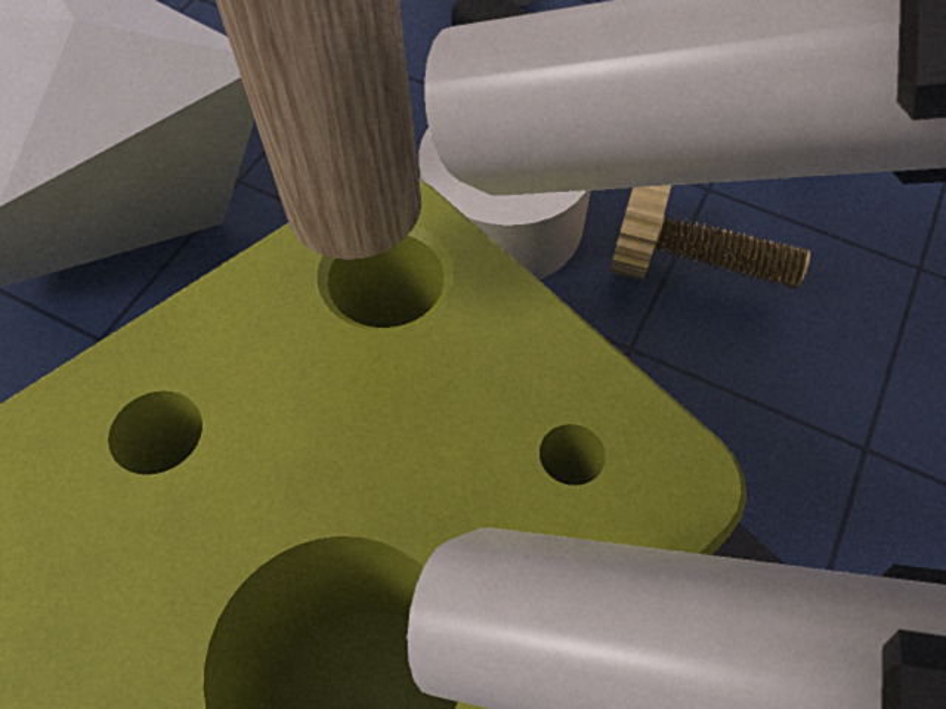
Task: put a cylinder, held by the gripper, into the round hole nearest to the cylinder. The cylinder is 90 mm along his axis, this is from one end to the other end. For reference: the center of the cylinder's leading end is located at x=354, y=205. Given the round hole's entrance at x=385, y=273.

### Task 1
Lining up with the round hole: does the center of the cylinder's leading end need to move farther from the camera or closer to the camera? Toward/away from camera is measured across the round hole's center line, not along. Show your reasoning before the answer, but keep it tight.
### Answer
Tip at x=354, y=205, round hole at x=385, y=273
Gap along the axis ≈ 20.9 mm
Pushed straight in, it lands at x=368, y=291
Its miss has a component of 15.7 px closer to the camera
Scale that way ≈ 5.05 px/mm
Offset = 15.7 / 5.05 = 3.1 mm
=> farther

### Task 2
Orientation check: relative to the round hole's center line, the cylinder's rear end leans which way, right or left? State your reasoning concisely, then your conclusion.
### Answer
Tip at x=354, y=205
20 mm back along its center line: x=330, y=93
If it were straight, that would be at x=336, y=93
The difference has a component of 5.8 px left
At about 8.53 px/mm, that's 5.8 / 8.53 = 0.7 mm
Its rear end leans asin(0.7 / 20) = 2° that way, so its tip points right
=> left

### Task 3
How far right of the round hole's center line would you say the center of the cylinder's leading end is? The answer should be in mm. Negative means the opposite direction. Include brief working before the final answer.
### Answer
Tip at x=354, y=205, round hole at x=385, y=273
Gap along the axis ≈ 20.9 mm
Pushed straight in, it lands at x=368, y=291
Its miss has a component of 18.9 px left
Scale that way ≈ 6.23 px/mm
Offset = 18.9 / 6.23 = 3.0 mm
=> -3.0
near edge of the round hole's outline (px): x=392, y=322
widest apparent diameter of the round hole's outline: 118 px
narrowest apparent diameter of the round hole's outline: 95 px
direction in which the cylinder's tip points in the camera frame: [0.02, 0.50, 0.86]
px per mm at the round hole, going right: 6.2
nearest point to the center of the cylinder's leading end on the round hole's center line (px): x=373, y=185
